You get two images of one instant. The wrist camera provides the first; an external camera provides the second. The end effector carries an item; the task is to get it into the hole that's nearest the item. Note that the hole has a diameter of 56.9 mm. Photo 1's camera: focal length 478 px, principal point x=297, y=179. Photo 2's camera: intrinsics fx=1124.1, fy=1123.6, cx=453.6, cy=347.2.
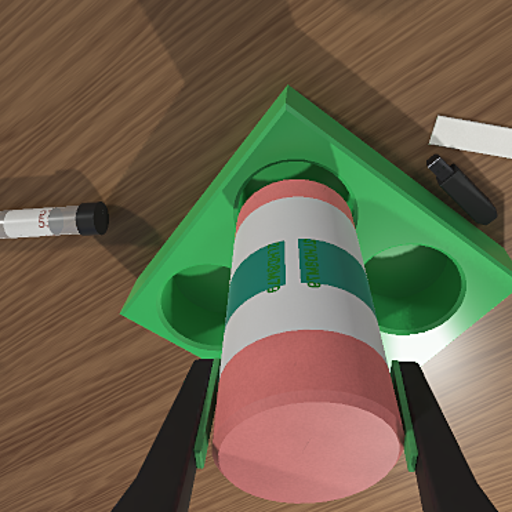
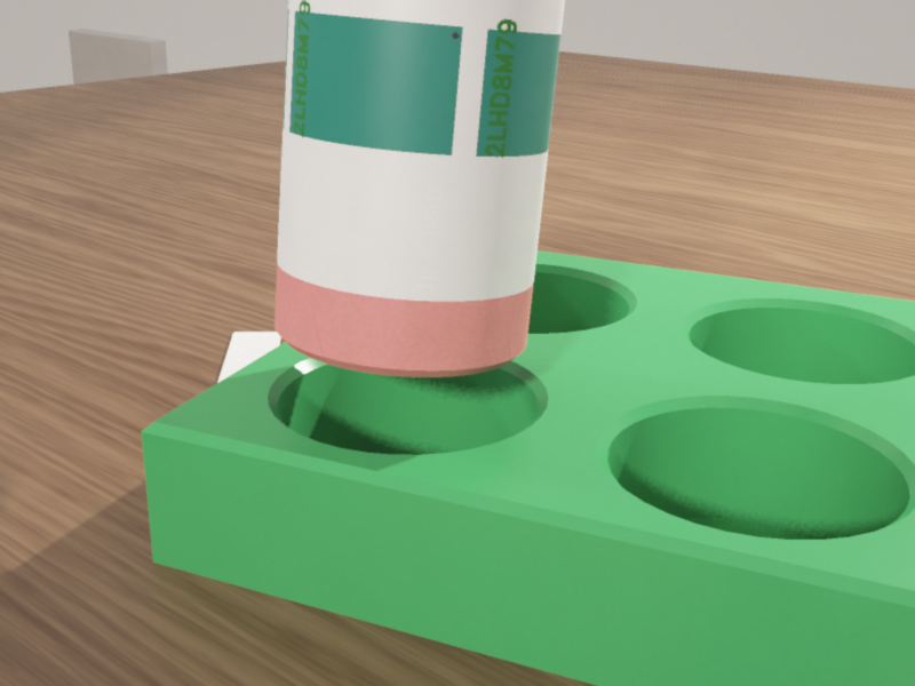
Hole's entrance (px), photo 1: x=295, y=216
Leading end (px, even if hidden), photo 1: x=295, y=226
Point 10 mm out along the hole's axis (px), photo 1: x=295, y=227
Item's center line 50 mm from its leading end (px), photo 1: x=300, y=307
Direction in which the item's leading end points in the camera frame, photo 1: [-0.04, -0.52, 0.85]
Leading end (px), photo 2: x=400, y=340
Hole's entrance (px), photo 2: x=408, y=392
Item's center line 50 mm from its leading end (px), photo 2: x=419, y=102
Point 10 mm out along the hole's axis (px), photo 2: x=408, y=349
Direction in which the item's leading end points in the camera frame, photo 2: [-0.09, 0.95, 0.28]
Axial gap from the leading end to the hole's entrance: 1.2 cm
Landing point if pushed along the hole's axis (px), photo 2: x=400, y=392
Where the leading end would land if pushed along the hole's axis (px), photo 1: x=295, y=213
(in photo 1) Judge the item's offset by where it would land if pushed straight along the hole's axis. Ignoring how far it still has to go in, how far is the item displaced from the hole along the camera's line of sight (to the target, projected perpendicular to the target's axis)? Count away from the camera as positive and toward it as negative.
-2 mm
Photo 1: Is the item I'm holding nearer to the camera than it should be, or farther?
It's nearer than it should be.
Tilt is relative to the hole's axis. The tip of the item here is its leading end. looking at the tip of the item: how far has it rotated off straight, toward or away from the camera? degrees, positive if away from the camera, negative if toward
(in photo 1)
-5°
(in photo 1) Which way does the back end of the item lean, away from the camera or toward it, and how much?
Away from the camera, 5 degrees.
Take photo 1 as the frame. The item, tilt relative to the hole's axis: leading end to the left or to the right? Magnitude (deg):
Left, 4°
